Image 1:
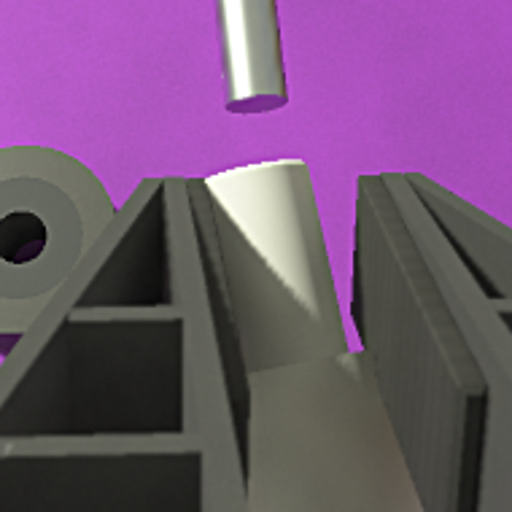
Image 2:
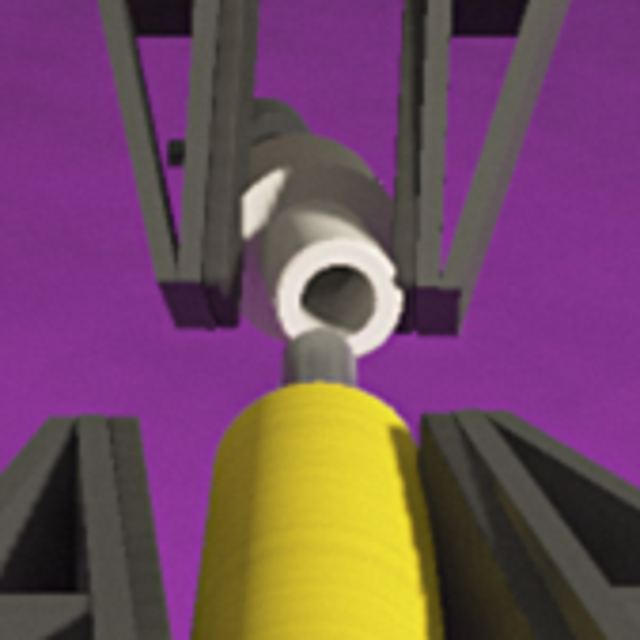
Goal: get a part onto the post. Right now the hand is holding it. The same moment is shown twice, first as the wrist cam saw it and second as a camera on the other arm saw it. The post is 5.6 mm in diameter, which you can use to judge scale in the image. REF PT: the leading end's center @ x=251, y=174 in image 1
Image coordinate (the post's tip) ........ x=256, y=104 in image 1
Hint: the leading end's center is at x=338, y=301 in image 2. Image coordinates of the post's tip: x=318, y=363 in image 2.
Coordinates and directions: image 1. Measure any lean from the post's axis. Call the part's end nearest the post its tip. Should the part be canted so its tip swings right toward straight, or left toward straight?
Right
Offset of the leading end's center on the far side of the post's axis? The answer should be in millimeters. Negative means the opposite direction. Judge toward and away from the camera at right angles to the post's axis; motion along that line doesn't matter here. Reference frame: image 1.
-2.8
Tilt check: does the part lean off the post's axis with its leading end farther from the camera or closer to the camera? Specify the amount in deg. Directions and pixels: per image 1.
5° closer
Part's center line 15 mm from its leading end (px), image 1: x=288, y=347
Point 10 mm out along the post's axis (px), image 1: x=269, y=214
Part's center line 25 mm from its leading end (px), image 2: x=305, y=235
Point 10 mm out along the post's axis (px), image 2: x=318, y=321
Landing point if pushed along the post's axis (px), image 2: x=338, y=330
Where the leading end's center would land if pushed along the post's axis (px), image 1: x=242, y=96
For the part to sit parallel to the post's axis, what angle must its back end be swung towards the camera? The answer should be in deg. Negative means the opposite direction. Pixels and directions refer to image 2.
4
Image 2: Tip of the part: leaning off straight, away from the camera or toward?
Toward
